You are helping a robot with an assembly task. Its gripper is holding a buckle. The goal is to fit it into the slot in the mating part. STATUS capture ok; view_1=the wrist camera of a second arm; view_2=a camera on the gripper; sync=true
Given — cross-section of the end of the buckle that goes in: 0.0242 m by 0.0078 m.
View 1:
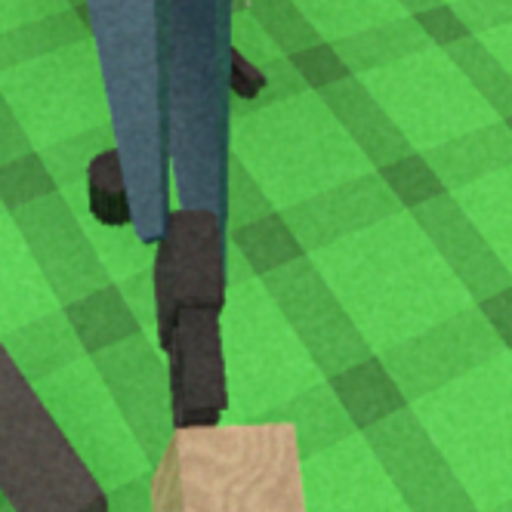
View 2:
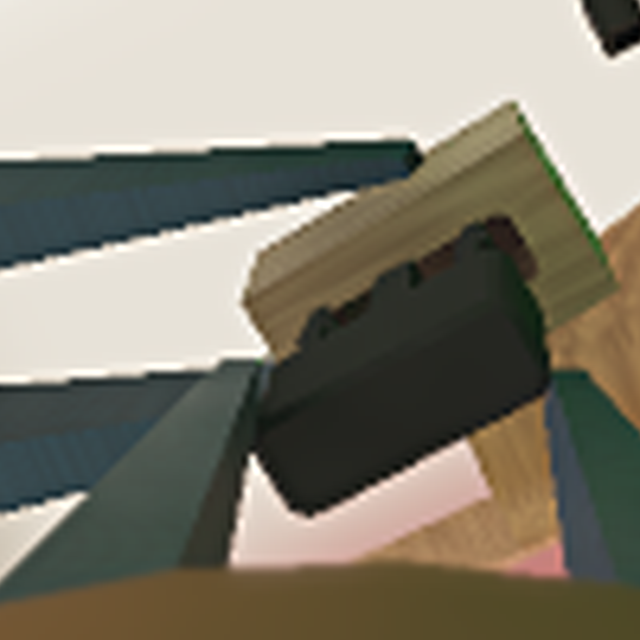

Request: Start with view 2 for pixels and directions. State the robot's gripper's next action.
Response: Move the buckle 2.2 mm to the right and 1.8 mm toward the bottom of the picture. Then push it straight in.

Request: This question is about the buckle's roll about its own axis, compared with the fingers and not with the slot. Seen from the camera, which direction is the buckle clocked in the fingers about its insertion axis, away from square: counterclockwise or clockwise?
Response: counterclockwise

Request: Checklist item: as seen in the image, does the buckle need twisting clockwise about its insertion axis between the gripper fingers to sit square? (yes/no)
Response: Yes
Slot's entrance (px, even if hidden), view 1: (216, 455)
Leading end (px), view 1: (200, 424)
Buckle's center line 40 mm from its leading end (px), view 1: (182, 244)
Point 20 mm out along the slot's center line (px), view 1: (206, 361)
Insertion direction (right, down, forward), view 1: [0.11, 0.95, -0.29]
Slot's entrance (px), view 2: (429, 297)
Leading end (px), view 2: (410, 296)
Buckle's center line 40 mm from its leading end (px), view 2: (399, 410)
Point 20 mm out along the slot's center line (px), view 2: (429, 345)
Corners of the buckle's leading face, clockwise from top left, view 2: (308, 313), (478, 219), (513, 278), (343, 371)
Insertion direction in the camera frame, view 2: [0.04, -0.20, 0.98]
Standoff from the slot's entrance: 6.4 mm
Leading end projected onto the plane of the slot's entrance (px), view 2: (410, 282)
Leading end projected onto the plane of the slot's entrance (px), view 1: (203, 455)
